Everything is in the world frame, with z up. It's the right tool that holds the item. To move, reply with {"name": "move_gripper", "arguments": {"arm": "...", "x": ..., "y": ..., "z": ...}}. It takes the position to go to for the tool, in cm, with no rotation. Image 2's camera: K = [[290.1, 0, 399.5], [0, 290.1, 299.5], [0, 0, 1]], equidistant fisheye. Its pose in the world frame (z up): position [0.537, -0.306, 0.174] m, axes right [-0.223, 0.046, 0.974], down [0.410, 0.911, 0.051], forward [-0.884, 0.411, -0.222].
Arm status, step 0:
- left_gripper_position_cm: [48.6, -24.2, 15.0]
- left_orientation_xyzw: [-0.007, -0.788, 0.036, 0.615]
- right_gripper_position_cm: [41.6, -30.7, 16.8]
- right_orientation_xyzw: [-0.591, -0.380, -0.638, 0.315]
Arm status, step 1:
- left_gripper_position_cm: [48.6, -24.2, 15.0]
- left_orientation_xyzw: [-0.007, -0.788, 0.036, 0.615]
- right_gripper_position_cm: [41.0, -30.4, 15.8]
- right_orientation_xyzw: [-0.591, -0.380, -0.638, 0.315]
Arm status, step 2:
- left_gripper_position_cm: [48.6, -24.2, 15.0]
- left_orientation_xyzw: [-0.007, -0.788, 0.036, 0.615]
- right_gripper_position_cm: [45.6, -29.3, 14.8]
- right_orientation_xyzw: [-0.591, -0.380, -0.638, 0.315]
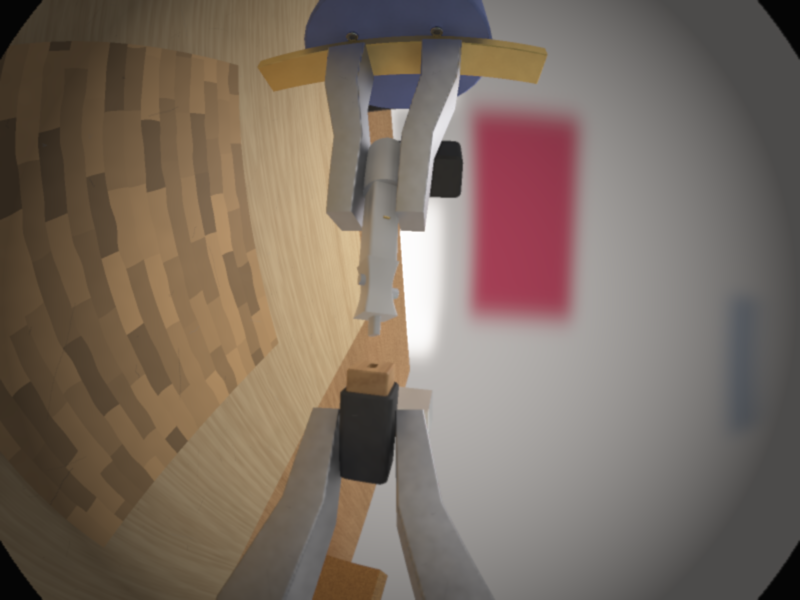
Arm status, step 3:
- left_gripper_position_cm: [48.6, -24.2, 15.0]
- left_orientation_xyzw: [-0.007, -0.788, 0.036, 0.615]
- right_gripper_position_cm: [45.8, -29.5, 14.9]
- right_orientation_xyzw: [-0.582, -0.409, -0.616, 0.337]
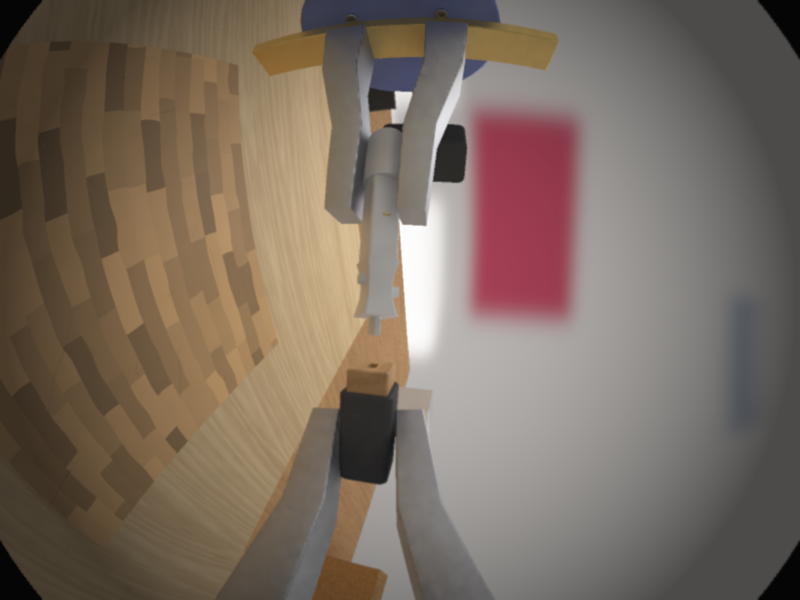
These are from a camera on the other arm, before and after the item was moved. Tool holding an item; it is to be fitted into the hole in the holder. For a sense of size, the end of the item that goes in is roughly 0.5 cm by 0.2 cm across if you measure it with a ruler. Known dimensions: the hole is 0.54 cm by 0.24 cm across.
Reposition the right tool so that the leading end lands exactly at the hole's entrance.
{"name": "move_gripper", "arguments": {"arm": "right", "x": 46.0, "y": -28.7, "z": 14.9}}

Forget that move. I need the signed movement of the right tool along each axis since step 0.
[4.2, 1.2, -1.9]
